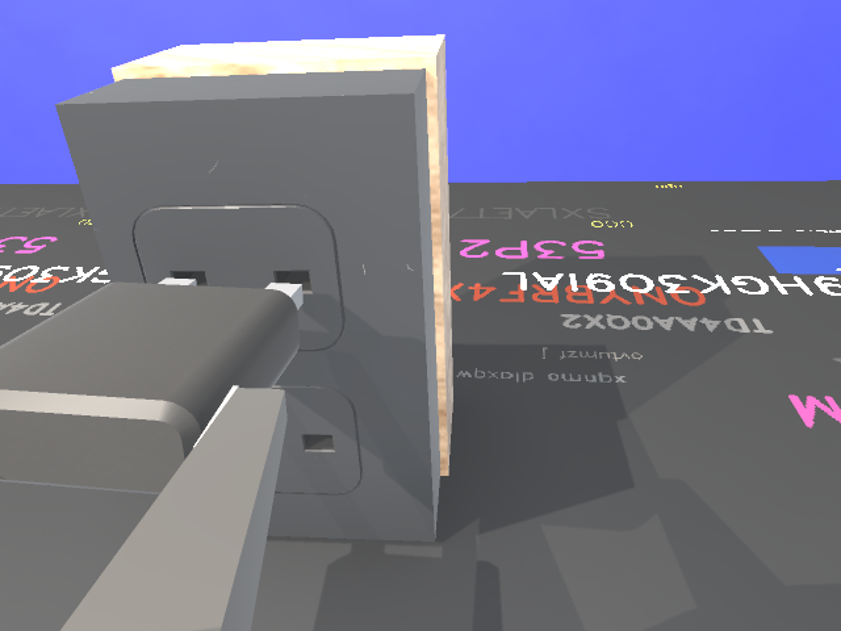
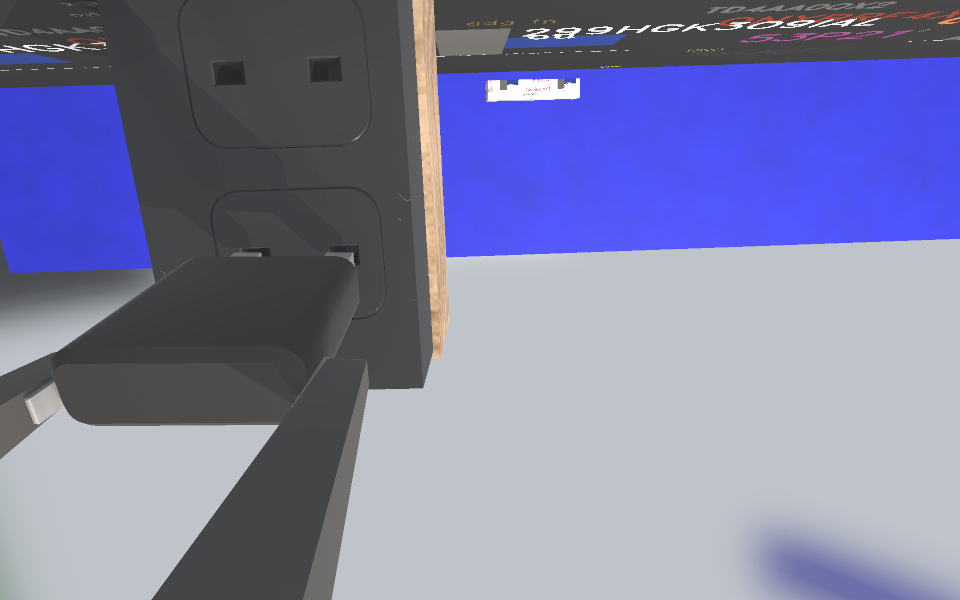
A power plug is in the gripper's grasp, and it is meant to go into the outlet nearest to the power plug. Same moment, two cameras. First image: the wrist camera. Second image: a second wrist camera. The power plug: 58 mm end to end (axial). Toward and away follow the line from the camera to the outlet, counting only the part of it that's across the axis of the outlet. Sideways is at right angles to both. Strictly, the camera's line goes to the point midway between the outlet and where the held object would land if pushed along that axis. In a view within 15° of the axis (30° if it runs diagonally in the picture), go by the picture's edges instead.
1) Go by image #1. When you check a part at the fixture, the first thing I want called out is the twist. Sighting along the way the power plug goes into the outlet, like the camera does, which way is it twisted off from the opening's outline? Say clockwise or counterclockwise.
clockwise
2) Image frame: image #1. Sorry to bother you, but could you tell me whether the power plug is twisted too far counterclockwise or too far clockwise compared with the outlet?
Clockwise
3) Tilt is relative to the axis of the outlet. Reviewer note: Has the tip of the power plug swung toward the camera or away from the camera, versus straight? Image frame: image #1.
The tip has swung 5° away from the camera.
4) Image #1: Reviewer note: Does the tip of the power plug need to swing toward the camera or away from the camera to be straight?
The tip needs to swing 5° toward the camera.
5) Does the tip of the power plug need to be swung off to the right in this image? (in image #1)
No.
